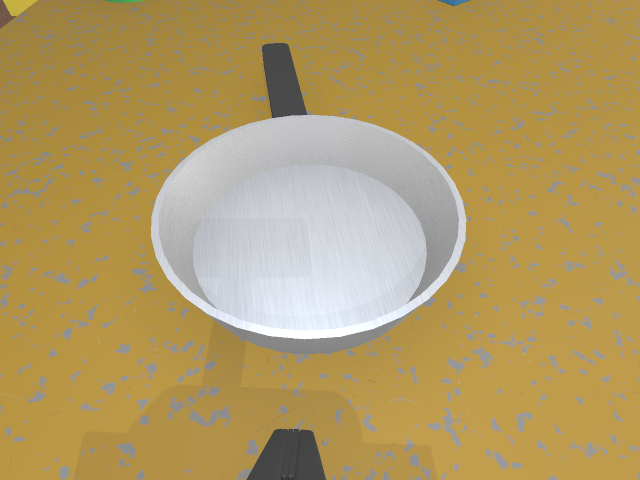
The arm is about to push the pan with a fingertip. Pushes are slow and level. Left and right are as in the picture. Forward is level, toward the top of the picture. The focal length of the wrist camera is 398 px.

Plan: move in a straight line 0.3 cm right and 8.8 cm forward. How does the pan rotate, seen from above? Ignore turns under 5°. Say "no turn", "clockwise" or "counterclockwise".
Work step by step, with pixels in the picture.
The push goes from [293, 433] to [306, 249].
In the picture, it goes mostly up.
The center of mass is at [307, 216].
The push's line passes through the center of mass.
Pushing up, through the center of mass, slides it with almost no turn.
Answer: no turn

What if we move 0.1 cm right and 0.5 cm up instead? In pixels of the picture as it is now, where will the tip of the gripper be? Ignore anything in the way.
[296, 429]

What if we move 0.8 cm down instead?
[295, 439]
